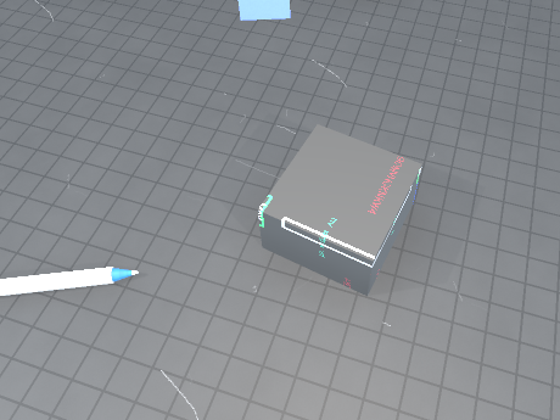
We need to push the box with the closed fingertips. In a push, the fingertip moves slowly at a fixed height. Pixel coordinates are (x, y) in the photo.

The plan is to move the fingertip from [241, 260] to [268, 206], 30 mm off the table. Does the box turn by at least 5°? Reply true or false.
true
